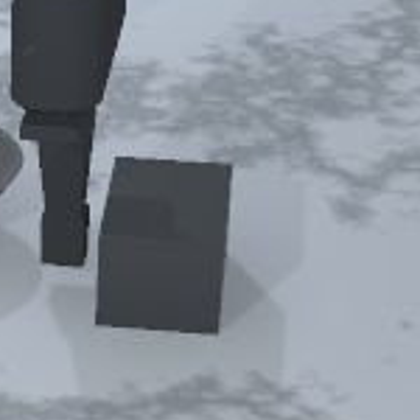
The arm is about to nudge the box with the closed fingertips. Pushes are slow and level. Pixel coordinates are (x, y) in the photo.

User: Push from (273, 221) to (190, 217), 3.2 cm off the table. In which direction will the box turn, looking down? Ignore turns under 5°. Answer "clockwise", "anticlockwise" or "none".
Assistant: none
